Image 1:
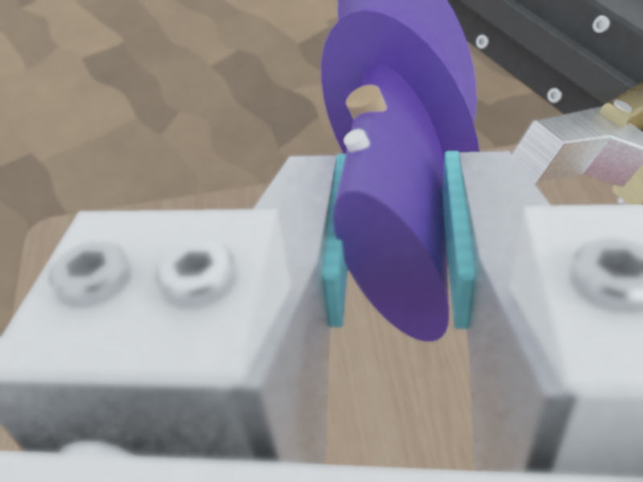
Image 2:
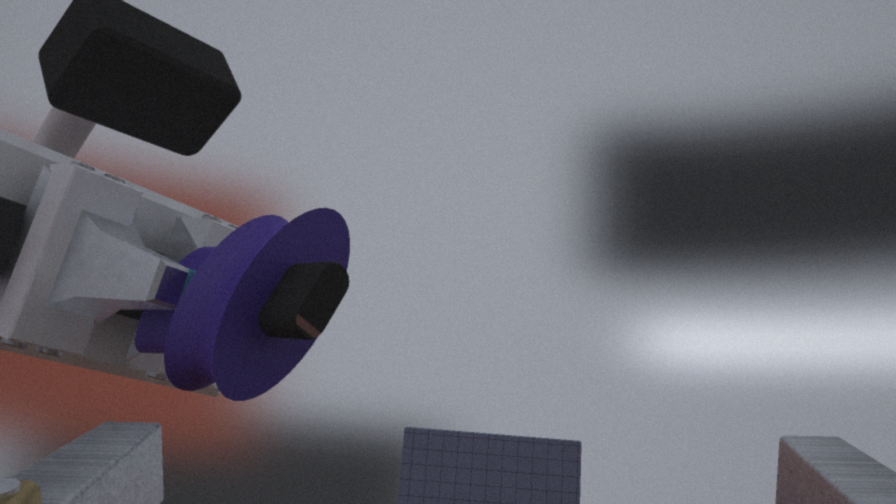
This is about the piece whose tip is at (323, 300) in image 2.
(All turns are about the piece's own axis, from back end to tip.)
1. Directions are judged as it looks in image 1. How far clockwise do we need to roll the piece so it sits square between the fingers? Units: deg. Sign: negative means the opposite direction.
+19
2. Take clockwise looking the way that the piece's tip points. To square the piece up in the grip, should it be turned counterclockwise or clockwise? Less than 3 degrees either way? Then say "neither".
clockwise
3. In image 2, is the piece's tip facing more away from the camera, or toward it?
toward
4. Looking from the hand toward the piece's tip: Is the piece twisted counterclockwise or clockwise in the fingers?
counterclockwise
